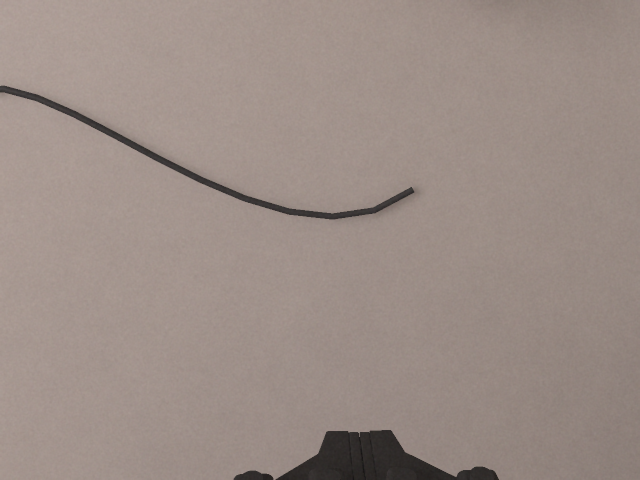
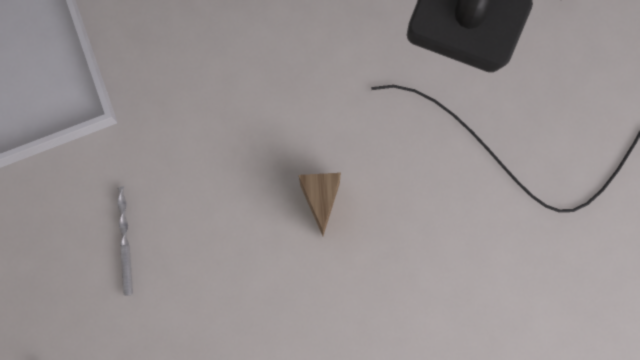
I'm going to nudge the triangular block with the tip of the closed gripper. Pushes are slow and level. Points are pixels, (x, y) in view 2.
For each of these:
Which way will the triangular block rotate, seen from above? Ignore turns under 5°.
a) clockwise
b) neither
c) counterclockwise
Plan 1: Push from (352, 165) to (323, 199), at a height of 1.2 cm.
a
